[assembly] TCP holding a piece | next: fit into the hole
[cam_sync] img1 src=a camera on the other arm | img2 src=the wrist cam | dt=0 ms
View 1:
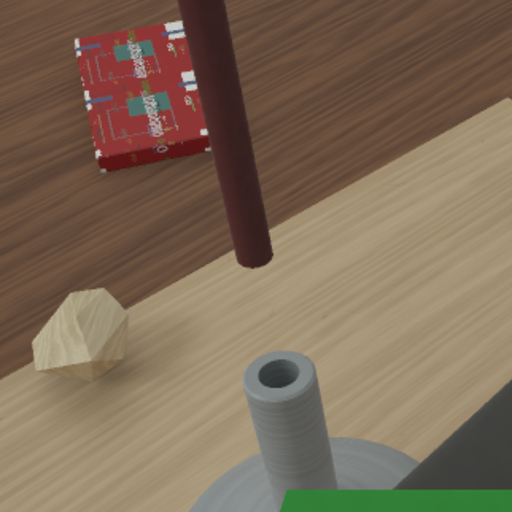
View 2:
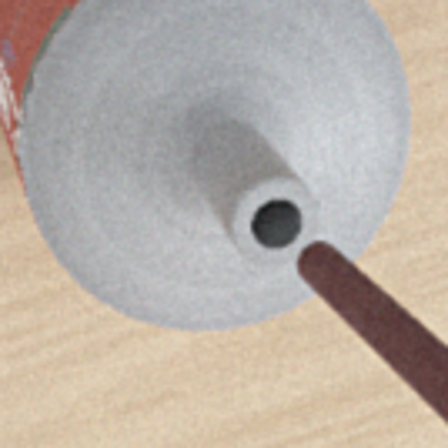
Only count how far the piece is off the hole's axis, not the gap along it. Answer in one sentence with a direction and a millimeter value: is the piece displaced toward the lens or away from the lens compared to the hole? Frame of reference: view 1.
It is displaced 1.4 mm toward the lens.
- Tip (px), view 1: (254, 256)
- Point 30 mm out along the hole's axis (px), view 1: (238, 196)
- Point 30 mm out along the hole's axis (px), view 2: (334, 298)
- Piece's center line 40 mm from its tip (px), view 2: (420, 358)
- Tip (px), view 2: (318, 263)
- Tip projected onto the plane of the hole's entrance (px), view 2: (278, 211)

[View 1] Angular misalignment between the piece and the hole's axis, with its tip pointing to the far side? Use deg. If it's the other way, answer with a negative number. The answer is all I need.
4
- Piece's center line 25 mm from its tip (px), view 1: (217, 77)
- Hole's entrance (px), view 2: (277, 224)
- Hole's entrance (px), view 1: (278, 373)
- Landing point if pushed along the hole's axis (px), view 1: (282, 379)

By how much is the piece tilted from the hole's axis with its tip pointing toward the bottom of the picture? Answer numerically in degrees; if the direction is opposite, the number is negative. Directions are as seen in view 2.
4

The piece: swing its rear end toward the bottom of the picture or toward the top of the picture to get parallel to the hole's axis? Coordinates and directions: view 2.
Down
